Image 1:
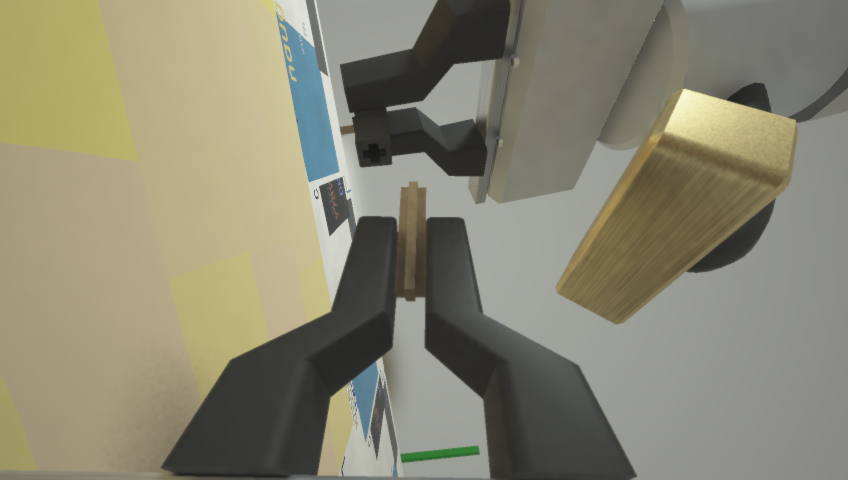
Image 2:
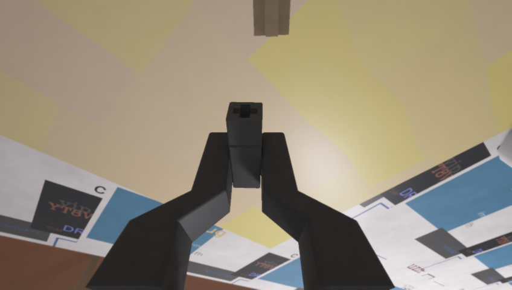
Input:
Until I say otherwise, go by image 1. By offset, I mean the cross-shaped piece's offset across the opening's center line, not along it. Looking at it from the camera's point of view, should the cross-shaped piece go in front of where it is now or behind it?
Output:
behind

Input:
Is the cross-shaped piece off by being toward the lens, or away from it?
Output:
Toward the lens, 7 mm.

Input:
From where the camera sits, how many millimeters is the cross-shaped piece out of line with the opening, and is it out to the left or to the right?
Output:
11 mm, to the right

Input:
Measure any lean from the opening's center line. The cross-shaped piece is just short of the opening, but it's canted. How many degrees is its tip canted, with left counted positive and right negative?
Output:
-8°

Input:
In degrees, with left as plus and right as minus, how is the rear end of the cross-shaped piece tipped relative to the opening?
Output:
+8°

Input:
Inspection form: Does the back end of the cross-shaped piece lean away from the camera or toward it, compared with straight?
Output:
The back end leans 2° away from the camera.

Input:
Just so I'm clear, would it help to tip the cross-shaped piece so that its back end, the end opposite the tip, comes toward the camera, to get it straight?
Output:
Yes
